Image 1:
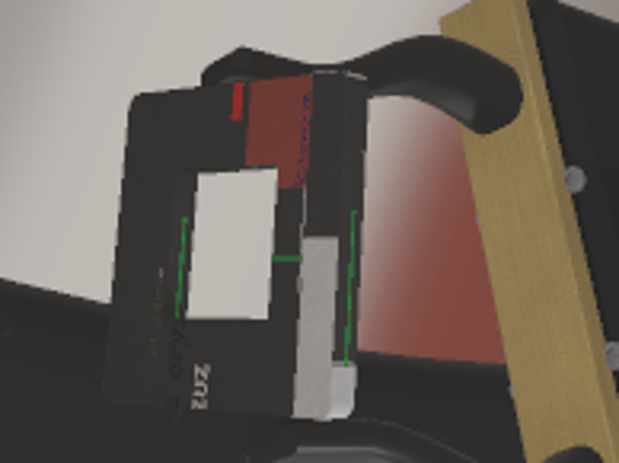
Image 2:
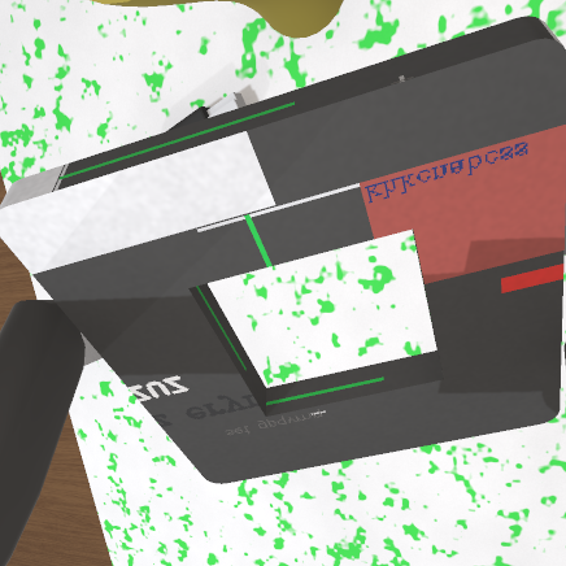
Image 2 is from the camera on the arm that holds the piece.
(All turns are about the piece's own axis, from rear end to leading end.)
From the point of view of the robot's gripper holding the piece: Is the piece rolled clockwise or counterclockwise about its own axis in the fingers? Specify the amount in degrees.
17.0° counterclockwise
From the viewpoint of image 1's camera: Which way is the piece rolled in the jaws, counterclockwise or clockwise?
clockwise
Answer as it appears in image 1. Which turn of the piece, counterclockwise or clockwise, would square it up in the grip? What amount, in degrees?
17.0° counterclockwise
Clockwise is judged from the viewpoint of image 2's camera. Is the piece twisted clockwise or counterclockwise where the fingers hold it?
counterclockwise
